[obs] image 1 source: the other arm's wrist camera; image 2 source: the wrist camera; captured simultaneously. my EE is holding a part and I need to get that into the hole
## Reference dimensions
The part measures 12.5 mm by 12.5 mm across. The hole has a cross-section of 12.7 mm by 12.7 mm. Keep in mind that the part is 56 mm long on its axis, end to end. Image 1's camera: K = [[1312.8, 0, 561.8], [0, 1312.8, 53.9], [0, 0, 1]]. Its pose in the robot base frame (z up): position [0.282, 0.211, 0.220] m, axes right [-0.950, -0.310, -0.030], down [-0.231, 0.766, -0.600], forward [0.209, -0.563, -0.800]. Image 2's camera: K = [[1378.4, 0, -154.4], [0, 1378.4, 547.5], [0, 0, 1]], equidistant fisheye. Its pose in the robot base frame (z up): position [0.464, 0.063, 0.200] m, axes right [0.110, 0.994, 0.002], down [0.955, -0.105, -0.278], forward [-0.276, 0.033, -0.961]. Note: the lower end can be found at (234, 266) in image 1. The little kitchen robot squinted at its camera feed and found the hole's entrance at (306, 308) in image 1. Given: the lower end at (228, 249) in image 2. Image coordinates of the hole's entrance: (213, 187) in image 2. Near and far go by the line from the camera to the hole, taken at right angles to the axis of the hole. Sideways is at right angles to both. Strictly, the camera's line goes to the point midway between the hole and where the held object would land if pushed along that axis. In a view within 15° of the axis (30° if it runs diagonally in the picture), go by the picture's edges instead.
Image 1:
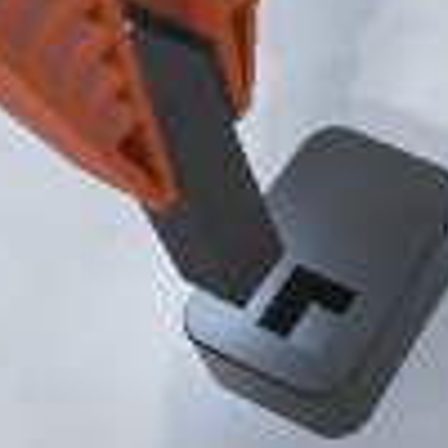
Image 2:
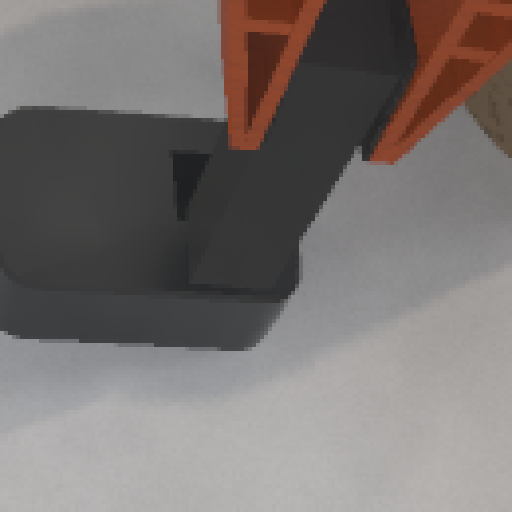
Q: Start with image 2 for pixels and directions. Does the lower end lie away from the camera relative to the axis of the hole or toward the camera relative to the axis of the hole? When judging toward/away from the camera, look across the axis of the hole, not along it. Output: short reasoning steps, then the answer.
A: Image 2: lower end at (228, 249), hole at (213, 187)
Image 1: lower end at (234, 266), hole at (306, 308)
Let g be the gap along the axis, d the offset away from image 2's camera, and s the offset to the right in image 2
s ≈ 6.2 mm
In image 2 it looks -7.5 mm out along the axis: 0.57 g + 0.82 d - 0.02 s = -7.5
In image 1 it looks 11.5 mm out along the axis: 0.48 g - 0.86 d - 0.16 s = 11.5
Solving: g = 4.4 mm, d = -12.1 mm
So: toward

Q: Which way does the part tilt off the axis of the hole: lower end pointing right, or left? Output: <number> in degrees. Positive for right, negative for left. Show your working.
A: Lower end at (228, 249)
50 mm back along its center line: (328, 54)
If it were straight, that would be at (328, 54)
The difference has a component of 0.0 px left
At about 8.38 px/mm, that's 0.0 / 8.38 = 0.0 mm
Its back end leans asin(0.0 / 50) = 0° that way
So: 0

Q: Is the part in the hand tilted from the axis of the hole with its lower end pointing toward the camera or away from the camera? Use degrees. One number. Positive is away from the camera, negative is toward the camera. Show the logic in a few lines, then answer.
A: If it were straight, the part would be seen about 33° from end-on
It's seen about 33° from end-on
Its back end leans 33 - 33 = 0°
So: 0

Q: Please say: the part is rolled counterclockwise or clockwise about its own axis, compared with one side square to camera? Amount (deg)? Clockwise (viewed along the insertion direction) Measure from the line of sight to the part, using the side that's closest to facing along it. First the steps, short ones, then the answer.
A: Across its lower end, its midline runs from (188, 245) to (267, 253)
Square to the camera, that would run from (191, 229) to (264, 269)
So it's rolled about 27° counterclockwise
So: counterclockwise, 27°
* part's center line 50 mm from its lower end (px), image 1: (152, 96)
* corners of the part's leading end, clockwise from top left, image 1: (227, 222), (286, 251), (242, 311), (182, 280)
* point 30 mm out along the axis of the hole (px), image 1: (270, 219)
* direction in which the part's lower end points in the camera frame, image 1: [0.03, 0.60, 0.80]
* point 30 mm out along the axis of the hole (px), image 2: (263, 78)
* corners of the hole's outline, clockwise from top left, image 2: (171, 150), (248, 156), (255, 225), (177, 219)
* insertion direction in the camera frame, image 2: [0.00, 0.28, 0.96]
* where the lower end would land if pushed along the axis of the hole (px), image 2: (221, 262)
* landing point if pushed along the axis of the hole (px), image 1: (240, 277)

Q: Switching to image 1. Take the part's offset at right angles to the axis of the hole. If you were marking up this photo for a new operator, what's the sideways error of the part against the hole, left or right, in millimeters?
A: Left, 7.9 mm
